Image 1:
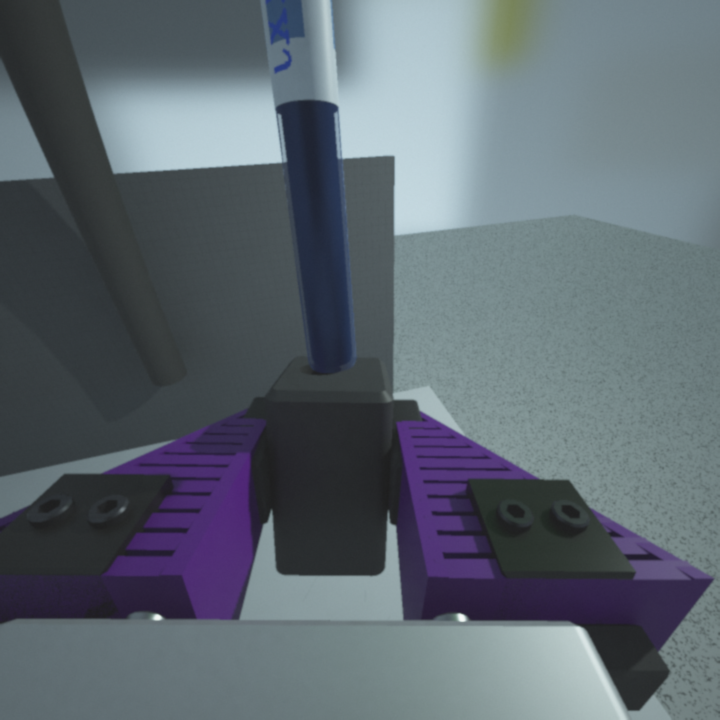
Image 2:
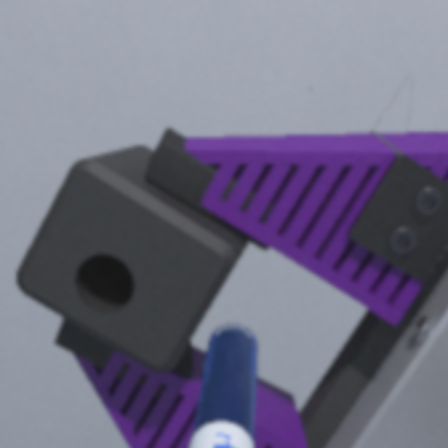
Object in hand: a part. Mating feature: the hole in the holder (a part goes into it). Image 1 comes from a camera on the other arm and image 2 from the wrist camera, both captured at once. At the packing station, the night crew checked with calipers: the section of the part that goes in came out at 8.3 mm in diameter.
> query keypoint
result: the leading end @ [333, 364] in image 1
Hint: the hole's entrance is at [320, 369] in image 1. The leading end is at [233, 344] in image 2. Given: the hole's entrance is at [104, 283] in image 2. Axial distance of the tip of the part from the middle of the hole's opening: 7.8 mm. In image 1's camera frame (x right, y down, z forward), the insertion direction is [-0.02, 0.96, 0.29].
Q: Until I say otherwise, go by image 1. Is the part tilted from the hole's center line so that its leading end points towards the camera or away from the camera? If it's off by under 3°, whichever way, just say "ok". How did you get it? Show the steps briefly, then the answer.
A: If it were straight, the part would be seen about 75° from end-on
It's seen about 68° from end-on
Its rear end leans 75 - 68 = 7° towards the camera, so its leading end points away from the camera
Final answer: Away

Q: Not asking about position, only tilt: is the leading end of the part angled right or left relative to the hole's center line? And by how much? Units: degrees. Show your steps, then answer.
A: Leading end at [333, 364]
30 mm back along its center line: [312, 165]
If it were straight, that would be at [332, 170]
The difference has a component of 19.0 px left
At about 7.0 px/mm, that's 19.0 / 7.0 = 2.7 mm
Its rear end leans asin(2.7 / 30) = 5° that way, so its leading end points right
Final answer: Right, 5°

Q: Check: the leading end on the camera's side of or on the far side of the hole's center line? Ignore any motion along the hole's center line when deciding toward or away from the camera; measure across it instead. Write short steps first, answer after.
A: Image 1: leading end at [333, 364], hole at [320, 369]
Image 2: leading end at [233, 344], hole at [104, 283]
Let g be the gap along the axis, d the offset away from image 1's camera, and s the offset to the right in image 1
s ≈ 2.6 mm
In image 1 it looks 0.8 mm out along the axis: 0.96 g + 0.28 d = 0.8
In image 2 it looks 20.6 mm across the axis (down is positive): -0.9 d - 0.44 s = 20.6
Solving: g = 7.9 mm, d = -24.2 mm
Final answer: Camera's side
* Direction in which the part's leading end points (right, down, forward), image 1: [0.05, 0.91, 0.41]
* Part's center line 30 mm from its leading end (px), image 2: [224, 428]
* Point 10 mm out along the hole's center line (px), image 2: [89, 295]
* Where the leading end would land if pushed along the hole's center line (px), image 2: [238, 332]
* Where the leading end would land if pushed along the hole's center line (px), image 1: [333, 406]
